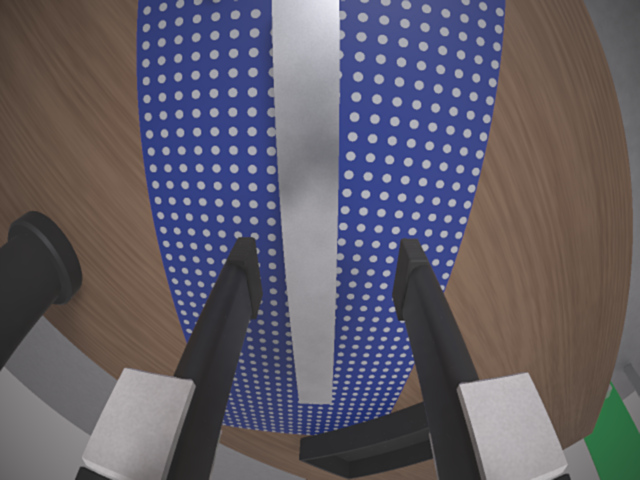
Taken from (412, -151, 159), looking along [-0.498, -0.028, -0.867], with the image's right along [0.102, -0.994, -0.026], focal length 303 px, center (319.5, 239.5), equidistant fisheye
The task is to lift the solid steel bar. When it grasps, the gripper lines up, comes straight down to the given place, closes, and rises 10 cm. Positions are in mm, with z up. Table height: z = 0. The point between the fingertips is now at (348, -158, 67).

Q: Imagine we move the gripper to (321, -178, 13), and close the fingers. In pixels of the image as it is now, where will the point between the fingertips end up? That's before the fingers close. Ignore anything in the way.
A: (356, 254)

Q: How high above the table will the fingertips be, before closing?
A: 13 mm

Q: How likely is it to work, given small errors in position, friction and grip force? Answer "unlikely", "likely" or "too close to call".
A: unlikely
